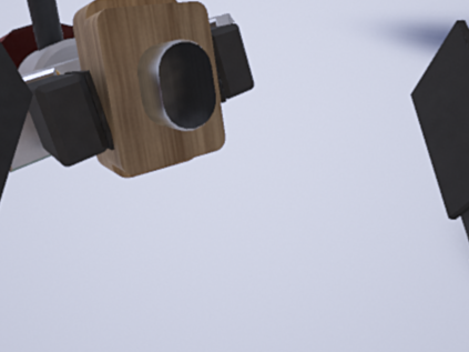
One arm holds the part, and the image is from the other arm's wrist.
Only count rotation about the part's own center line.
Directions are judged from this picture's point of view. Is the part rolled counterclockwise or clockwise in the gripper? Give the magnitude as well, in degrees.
clockwise, 9.3°
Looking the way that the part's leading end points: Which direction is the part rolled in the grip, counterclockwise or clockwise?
counterclockwise
